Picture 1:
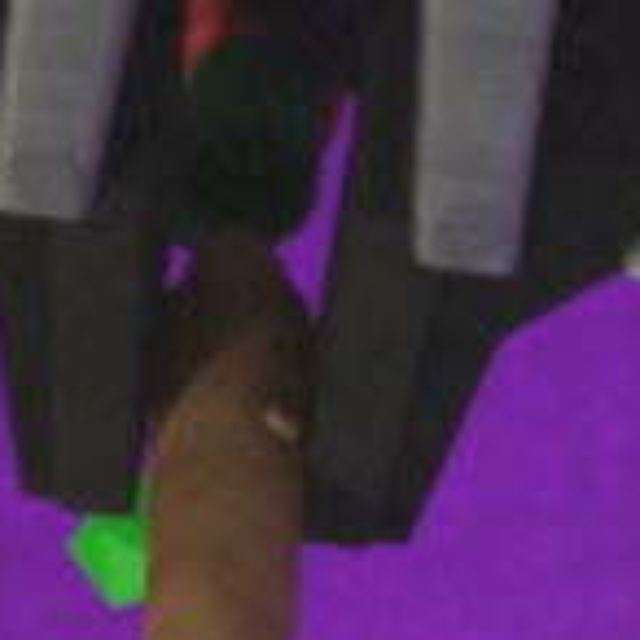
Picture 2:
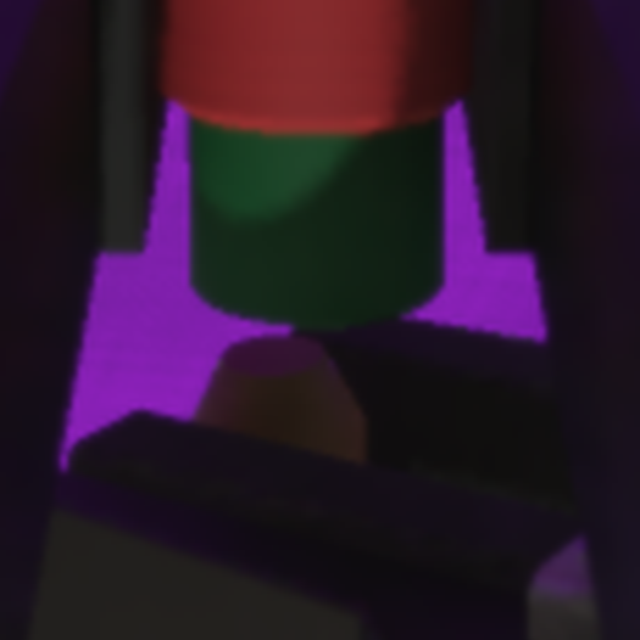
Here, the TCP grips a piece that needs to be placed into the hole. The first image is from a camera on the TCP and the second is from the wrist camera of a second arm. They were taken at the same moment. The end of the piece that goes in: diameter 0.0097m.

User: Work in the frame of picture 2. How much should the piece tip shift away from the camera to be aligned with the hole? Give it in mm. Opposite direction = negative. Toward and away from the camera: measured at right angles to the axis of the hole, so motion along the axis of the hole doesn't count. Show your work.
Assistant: Picture 2: leading end at (272, 354), hole at (317, 287)
Picture 1: leading end at (237, 253), hole at (242, 187)
Let g be the gap along the axis, d the offset away from picture 2's camera, and s the offset to the right in picture 2
s ≈ -2.4 mm
In picture 2 it looks 3.6 mm out along the axis: 0.95 g - 0.31 d = 3.6
In picture 1 it looks 0.3 mm across the axis (right is positive): 0.84 d + 0.54 s = 0.3
Solving: g = 4.4 mm, d = 1.9 mm
Answer: -1.9
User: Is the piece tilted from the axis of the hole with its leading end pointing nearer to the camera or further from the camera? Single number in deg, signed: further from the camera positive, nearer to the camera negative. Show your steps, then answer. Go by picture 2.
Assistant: Leading end at (272, 354)
10 mm back along its center line: (280, 523)
If it were straight, that would be at (274, 527)
The difference has a component of 3.8 px further from the camera
At about 7.45 px/mm, that's 3.8 / 7.45 = 0.5 mm
Its back end leans asin(0.5 / 10) = 3° that way, so its leading end points nearer to the camera
Answer: -3
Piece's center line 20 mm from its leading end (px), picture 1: (229, 423)
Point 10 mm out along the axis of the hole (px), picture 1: (231, 268)
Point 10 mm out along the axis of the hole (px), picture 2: (317, 464)
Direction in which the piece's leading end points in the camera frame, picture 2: [-0.04, -0.97, -0.24]
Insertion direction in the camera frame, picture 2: [-0.01, -0.98, -0.19]
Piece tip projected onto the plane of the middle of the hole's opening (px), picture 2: (272, 276)
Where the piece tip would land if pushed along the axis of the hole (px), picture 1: (241, 219)
